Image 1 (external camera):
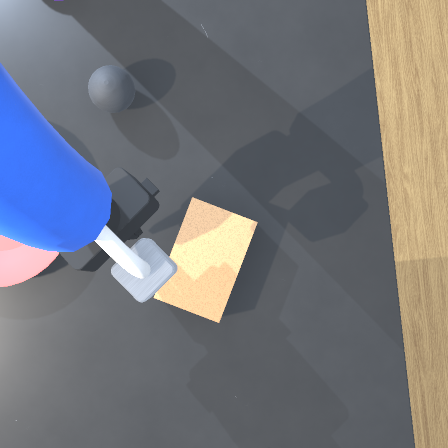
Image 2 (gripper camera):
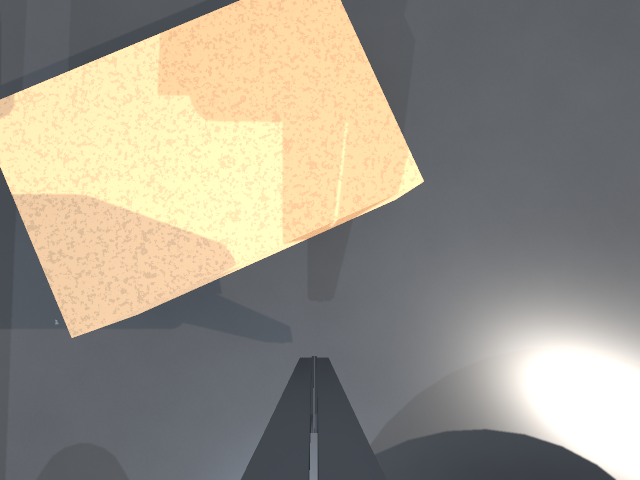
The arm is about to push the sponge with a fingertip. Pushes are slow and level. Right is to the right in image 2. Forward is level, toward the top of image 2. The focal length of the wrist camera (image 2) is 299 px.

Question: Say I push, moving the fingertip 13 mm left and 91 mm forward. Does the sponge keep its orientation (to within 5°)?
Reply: No.

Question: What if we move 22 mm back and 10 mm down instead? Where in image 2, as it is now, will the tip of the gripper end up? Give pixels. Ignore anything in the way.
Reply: (314, 414)

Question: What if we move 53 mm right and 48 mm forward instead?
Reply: (464, 224)

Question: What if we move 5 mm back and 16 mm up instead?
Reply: (314, 403)

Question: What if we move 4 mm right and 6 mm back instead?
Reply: (327, 381)
